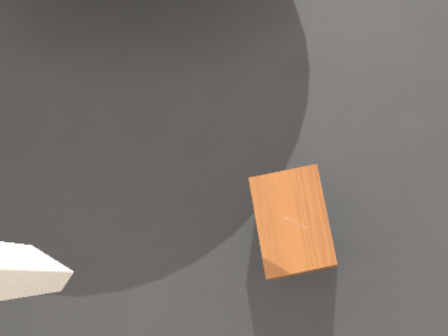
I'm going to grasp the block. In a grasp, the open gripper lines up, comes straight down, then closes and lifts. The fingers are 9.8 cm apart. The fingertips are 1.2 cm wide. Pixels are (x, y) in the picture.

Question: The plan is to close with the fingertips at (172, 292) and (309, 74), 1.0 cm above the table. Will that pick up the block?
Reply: No
